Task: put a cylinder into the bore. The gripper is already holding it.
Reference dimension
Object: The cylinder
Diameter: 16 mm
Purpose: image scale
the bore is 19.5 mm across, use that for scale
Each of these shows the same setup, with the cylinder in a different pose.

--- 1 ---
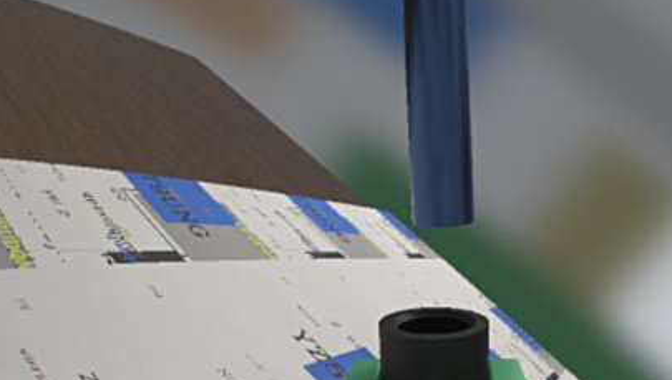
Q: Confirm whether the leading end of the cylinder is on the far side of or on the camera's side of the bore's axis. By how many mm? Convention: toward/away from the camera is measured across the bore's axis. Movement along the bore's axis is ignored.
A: far side, 3.6 mm
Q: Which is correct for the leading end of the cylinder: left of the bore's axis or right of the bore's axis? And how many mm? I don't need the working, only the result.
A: right, 2.8 mm
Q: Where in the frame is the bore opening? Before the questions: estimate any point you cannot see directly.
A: [433, 321]
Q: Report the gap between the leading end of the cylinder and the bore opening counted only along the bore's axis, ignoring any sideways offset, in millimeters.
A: 25.8 mm

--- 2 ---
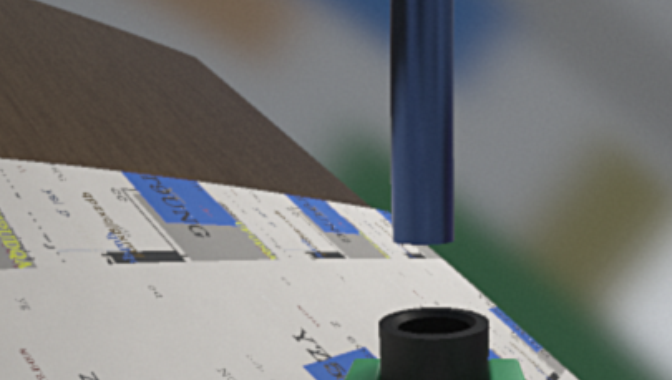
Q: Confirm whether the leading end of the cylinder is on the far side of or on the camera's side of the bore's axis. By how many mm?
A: far side, 1.7 mm
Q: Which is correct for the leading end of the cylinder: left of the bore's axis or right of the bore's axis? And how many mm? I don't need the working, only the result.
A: left, 2.5 mm
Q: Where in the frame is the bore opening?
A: [433, 321]
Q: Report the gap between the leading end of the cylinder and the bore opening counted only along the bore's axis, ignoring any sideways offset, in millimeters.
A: 21.3 mm

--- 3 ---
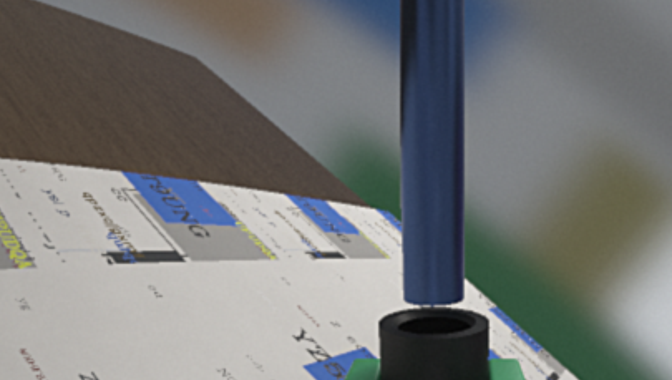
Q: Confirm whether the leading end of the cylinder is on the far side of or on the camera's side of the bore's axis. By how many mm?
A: 0.0 mm
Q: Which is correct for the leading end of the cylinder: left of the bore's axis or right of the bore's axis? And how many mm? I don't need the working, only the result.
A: 0.0 mm
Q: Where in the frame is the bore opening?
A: [433, 321]
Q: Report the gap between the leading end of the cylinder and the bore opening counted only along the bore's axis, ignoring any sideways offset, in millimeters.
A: 6.3 mm

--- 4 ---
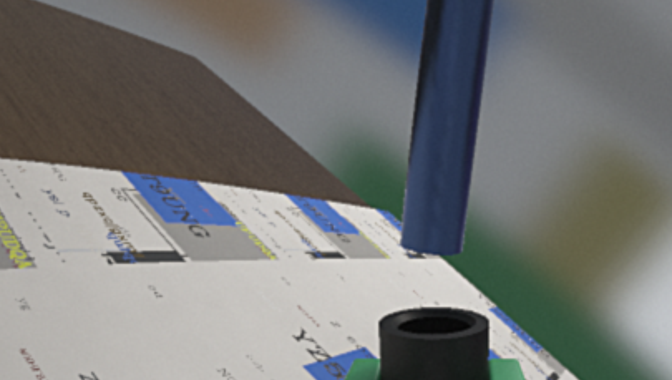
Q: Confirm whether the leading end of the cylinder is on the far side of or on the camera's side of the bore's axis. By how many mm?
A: camera's side, 0.9 mm
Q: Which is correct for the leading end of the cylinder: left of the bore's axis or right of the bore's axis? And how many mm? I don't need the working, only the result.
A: left, 0.5 mm
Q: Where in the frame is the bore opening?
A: [433, 321]
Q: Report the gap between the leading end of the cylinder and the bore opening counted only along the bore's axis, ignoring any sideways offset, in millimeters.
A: 20.1 mm

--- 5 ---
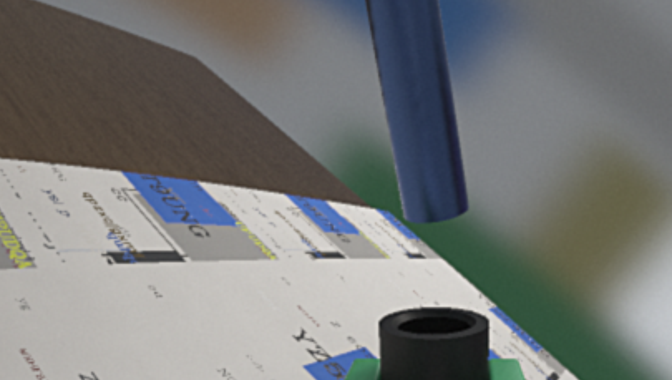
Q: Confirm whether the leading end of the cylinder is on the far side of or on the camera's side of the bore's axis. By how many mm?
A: camera's side, 5.7 mm
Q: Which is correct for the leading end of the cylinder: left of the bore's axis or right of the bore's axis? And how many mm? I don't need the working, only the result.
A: right, 1.0 mm
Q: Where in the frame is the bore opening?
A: [433, 321]
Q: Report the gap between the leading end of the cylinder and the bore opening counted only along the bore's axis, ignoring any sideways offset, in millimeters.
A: 29.8 mm

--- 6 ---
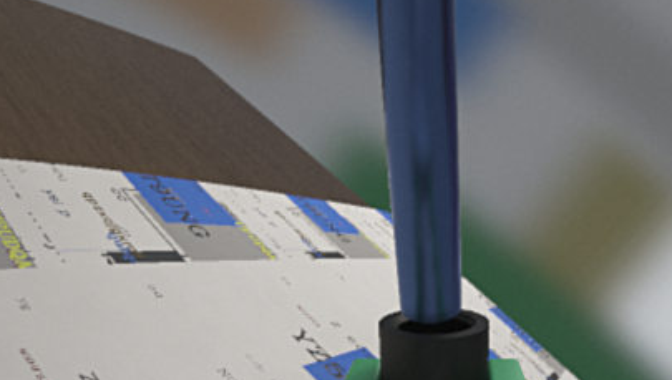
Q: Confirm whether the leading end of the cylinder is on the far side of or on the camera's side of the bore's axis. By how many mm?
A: camera's side, 3.2 mm
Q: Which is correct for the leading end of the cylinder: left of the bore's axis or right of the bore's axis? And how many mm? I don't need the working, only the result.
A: left, 0.7 mm
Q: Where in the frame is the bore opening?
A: [433, 321]
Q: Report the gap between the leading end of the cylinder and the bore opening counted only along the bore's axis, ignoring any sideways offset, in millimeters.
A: 5.4 mm

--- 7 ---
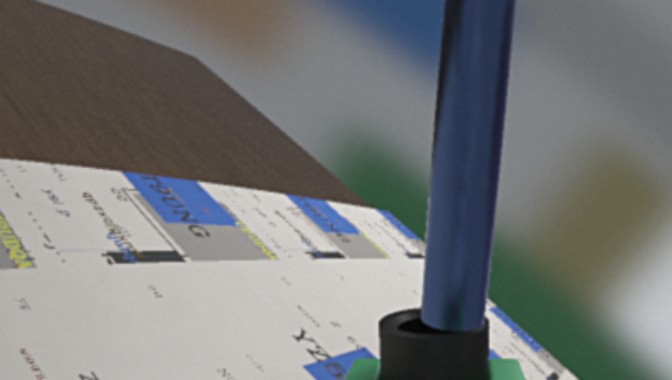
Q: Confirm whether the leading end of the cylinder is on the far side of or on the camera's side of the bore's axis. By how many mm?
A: camera's side, 8.9 mm
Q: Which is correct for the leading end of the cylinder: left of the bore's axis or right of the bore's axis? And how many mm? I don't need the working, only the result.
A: right, 4.8 mm
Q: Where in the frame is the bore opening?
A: [433, 321]
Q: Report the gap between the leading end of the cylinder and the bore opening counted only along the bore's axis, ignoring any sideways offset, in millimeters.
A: 3.4 mm

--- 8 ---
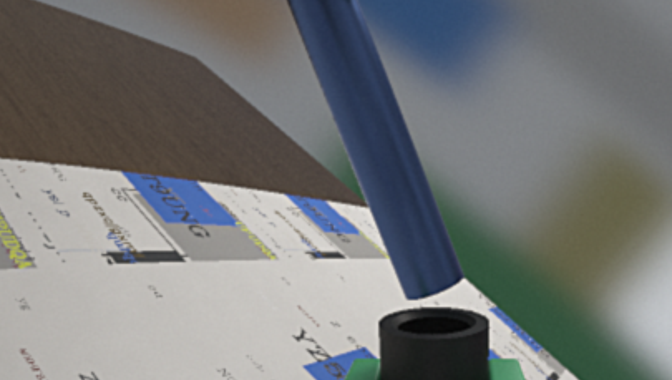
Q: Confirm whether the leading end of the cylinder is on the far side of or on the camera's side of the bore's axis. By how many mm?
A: camera's side, 3.4 mm
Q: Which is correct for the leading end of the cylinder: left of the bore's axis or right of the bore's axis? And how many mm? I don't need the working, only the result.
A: right, 0.3 mm
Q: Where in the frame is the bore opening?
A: [433, 321]
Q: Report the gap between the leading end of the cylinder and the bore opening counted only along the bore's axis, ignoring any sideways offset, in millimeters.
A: 10.3 mm
